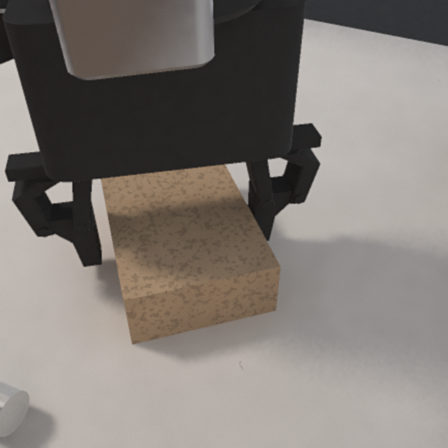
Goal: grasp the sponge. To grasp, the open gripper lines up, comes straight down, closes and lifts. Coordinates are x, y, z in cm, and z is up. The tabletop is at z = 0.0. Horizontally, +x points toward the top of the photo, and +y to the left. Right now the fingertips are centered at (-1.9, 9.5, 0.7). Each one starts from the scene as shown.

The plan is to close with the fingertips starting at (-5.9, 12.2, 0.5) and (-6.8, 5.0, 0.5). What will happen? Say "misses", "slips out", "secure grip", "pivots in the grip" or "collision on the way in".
slips out

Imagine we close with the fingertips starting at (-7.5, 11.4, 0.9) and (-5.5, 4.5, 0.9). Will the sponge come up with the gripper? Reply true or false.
true

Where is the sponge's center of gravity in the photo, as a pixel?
(179, 230)

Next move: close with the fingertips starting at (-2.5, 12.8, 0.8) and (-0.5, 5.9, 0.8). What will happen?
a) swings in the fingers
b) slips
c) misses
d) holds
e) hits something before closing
d

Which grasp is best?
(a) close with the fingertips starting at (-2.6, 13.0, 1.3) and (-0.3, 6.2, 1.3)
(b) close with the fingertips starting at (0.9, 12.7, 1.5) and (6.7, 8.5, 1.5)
(a)
